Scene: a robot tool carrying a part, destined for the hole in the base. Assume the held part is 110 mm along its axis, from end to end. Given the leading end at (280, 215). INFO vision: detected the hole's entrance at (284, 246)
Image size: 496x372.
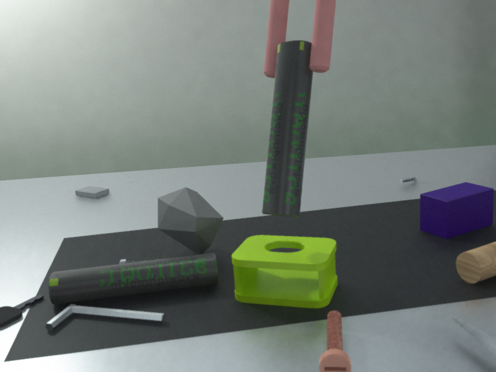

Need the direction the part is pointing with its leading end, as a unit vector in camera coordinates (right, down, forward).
[-0.10, 0.99, -0.05]

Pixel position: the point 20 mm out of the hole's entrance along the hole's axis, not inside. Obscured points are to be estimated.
(283, 217)

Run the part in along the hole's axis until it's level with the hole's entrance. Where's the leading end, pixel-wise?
(282, 248)

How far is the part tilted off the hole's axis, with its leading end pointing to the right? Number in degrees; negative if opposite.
-8.9

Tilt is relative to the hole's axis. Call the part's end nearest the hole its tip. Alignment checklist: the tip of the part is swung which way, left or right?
left

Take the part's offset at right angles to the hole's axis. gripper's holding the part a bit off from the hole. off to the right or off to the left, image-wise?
to the left

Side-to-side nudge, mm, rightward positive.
1.6 mm

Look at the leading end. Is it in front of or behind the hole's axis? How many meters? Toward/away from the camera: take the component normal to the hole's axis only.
0.0026 m in front

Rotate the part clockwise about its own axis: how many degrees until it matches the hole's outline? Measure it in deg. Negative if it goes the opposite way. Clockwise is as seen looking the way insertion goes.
-24.0

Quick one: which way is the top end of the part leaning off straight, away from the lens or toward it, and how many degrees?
Away from the lens, 18.6°

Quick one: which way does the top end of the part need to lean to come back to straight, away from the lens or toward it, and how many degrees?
Toward the lens, 18.6°
